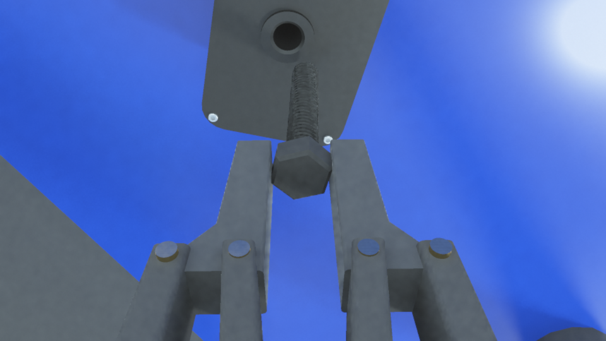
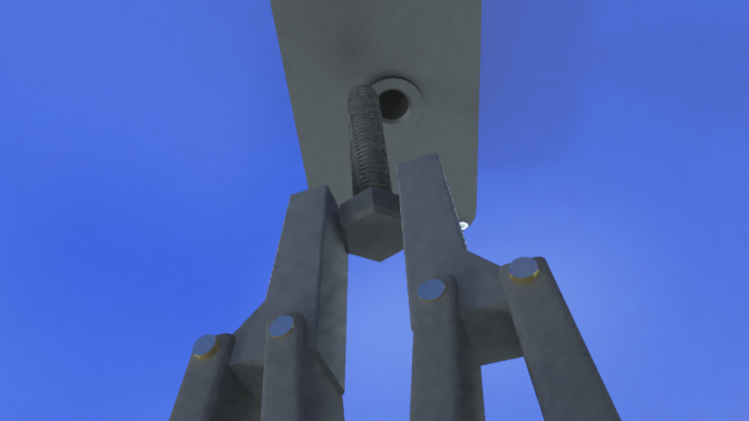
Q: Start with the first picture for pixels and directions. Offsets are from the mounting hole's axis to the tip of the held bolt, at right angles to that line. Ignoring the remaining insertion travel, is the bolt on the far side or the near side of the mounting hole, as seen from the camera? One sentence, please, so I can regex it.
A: It is on the far side.
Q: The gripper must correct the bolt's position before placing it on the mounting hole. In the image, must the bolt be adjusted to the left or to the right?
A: To the left
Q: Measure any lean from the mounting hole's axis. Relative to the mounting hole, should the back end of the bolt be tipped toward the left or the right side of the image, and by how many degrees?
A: Toward the right side, 2 degrees
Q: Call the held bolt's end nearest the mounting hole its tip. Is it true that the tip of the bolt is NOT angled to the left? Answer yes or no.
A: yes
